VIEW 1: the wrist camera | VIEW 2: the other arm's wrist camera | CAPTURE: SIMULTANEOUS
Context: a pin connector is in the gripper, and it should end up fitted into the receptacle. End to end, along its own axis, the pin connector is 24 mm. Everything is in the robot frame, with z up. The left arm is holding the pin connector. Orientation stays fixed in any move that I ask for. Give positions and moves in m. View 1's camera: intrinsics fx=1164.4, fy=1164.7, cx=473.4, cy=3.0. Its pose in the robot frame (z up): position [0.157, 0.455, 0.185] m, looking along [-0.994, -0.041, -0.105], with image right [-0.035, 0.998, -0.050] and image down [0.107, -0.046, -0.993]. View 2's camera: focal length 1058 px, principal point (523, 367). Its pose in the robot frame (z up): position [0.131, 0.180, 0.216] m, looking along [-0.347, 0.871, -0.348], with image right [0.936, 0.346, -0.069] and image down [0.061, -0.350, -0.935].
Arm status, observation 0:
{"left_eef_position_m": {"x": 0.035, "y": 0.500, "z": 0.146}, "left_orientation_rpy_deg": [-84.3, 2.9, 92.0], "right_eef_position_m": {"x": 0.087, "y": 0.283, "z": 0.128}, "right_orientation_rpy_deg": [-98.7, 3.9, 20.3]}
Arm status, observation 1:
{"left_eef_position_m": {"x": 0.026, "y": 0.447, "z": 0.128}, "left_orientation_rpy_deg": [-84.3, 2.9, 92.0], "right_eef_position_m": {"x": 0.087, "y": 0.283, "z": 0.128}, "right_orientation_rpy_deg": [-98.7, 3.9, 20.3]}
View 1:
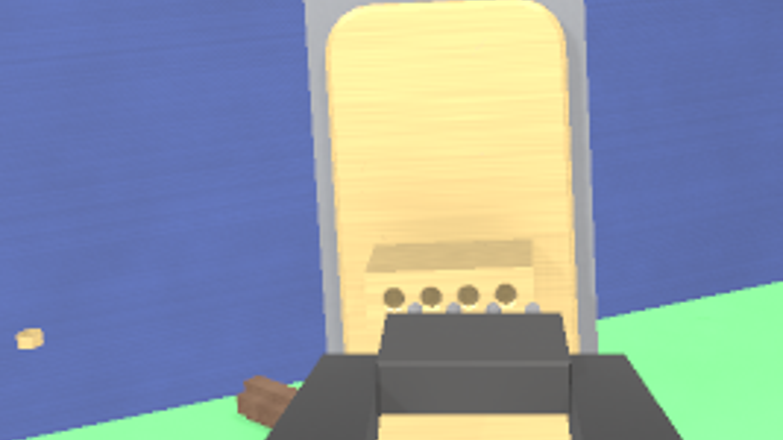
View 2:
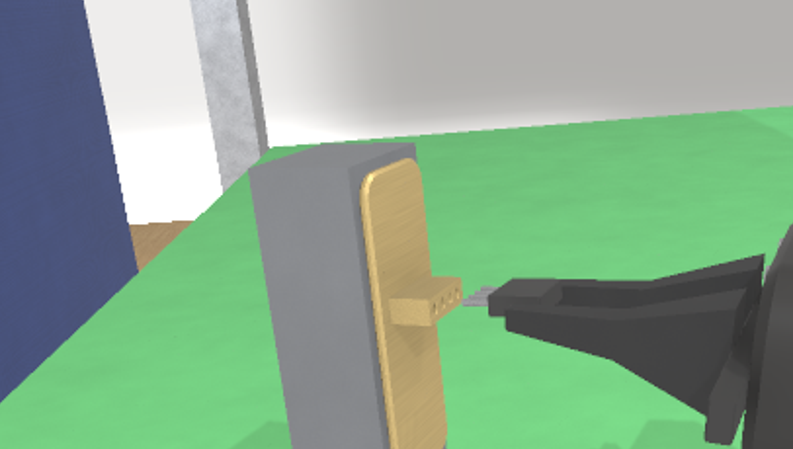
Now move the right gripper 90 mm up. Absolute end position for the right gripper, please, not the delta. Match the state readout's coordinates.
{"x": 0.087, "y": 0.283, "z": 0.218}
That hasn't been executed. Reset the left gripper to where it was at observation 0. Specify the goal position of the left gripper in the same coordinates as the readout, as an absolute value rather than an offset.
{"x": 0.035, "y": 0.500, "z": 0.146}
